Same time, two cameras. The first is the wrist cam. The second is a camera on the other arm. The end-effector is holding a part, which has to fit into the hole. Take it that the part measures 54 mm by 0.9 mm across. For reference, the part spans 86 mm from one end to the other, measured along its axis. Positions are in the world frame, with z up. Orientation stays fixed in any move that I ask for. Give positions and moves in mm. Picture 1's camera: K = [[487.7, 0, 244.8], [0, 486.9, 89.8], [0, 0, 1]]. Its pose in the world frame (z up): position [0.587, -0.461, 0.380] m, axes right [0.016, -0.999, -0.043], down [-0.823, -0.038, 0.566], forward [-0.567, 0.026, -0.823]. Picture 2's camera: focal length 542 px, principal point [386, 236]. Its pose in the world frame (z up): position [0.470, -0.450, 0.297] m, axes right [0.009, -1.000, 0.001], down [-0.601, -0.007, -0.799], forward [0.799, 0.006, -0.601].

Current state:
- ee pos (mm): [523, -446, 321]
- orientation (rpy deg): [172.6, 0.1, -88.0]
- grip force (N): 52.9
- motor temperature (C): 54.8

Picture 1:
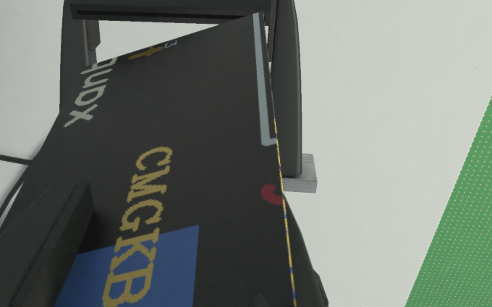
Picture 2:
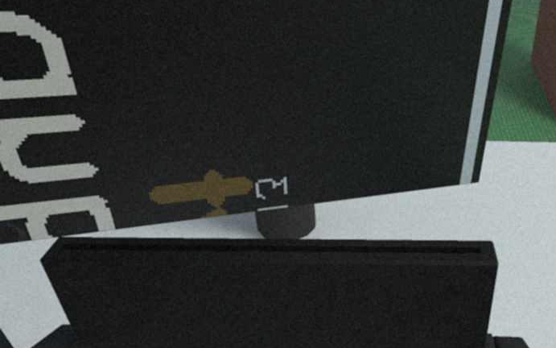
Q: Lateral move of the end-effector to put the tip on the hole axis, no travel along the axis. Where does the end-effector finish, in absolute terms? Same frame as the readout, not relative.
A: [527, -445, 321]
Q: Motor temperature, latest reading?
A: 54.8 C
